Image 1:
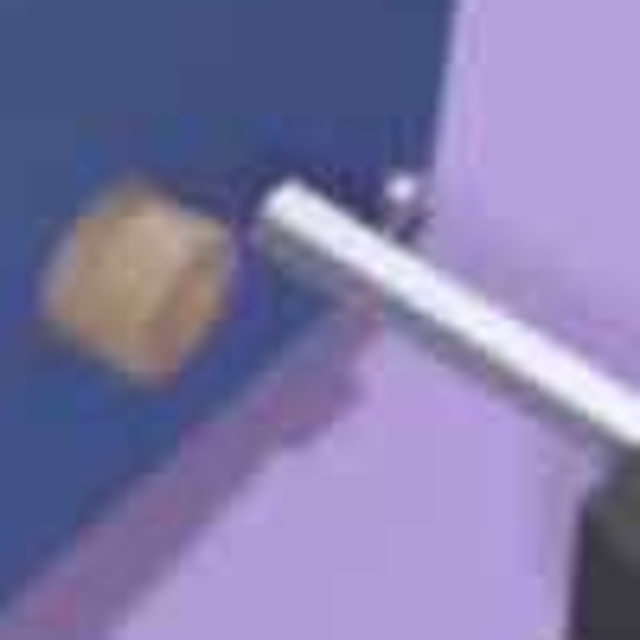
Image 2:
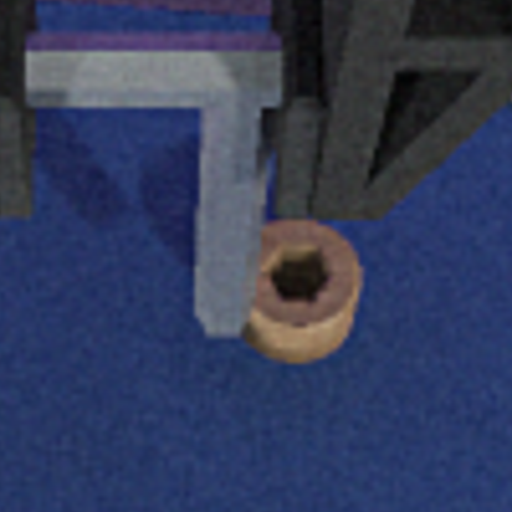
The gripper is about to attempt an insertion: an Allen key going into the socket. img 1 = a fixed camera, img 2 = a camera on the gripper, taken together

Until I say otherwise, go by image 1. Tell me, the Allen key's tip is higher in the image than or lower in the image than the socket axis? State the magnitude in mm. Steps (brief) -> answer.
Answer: Tip at [272, 214], socket at [185, 309]
Gap along the axis ≈ 1.4 mm
Pushed straight in, it lands at [252, 202]
Its miss has a component of 126.4 px up in the image
Scale that way ≈ 17.46 px/mm
Offset = 126.4 / 17.46 = 7.2 mm
=> higher, 7.2 mm
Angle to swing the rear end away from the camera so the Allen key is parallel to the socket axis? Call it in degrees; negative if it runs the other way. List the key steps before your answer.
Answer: Tip at [272, 214]
20 mm back along its center line: [551, 389]
If it were straight, that would be at [551, 389]
The difference has a component of 0.0 px closer to the camera
At about 5.85 px/mm, that's 0.0 / 5.85 = 0.0 mm
Its rear end leans asin(0.0 / 20) = 0° that way
=> 0
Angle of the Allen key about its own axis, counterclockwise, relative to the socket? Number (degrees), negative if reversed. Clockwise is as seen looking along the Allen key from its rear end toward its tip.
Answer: 5
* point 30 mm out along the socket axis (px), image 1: [604, 574]
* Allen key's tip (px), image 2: [223, 312]
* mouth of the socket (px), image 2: [297, 272]
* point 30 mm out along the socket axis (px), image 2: [326, 86]
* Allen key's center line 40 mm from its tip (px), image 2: [243, 51]
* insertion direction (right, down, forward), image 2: [0.00, 0.49, 0.87]
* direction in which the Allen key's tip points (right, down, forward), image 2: [0.00, 0.49, 0.87]
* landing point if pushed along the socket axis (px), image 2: [223, 319]
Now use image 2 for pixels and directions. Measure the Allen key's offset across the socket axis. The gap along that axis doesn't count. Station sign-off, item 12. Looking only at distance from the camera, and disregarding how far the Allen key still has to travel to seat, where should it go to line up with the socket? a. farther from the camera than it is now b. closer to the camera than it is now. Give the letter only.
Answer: a
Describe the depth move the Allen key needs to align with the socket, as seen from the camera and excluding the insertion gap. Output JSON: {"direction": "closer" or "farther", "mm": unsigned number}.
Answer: {"direction": "farther", "mm": 4.8}
